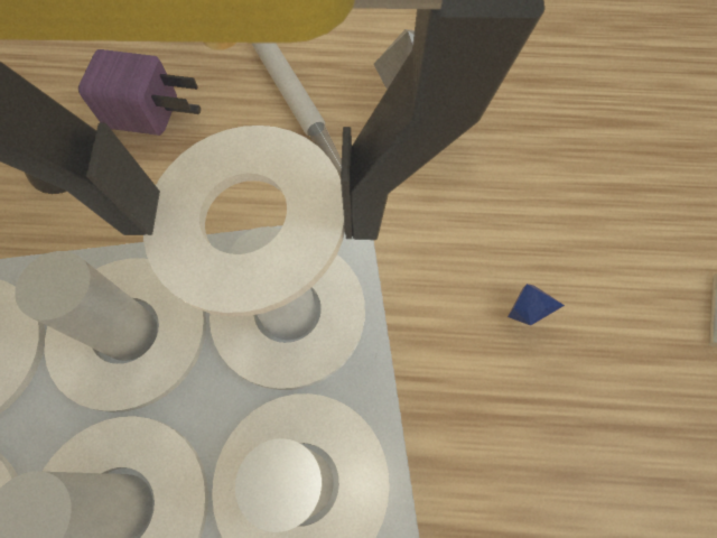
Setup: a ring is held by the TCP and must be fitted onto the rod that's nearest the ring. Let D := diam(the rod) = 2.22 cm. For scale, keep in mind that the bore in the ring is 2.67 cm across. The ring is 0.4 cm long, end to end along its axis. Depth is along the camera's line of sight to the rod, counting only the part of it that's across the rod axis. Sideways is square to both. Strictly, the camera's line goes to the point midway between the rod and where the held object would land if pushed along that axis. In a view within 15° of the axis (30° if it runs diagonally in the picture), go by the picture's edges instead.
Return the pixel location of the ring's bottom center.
(247, 219)
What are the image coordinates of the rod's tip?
(264, 259)
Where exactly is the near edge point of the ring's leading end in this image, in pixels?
(285, 304)
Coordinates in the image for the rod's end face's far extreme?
(251, 229)
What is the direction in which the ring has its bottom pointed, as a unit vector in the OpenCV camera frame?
[0.11, 0.35, 0.93]
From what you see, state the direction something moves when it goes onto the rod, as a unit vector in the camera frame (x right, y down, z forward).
[0.01, 0.39, 0.92]
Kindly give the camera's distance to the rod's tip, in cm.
15.8 cm
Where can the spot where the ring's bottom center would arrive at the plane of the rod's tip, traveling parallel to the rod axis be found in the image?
(250, 226)
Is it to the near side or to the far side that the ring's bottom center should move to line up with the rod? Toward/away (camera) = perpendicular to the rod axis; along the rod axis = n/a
Near side
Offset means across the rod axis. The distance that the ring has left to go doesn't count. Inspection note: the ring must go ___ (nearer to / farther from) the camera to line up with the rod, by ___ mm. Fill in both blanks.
Nearer to, 12.2 mm
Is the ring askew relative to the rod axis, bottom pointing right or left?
Right
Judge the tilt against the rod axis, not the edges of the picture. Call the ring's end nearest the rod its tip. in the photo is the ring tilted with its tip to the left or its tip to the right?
right
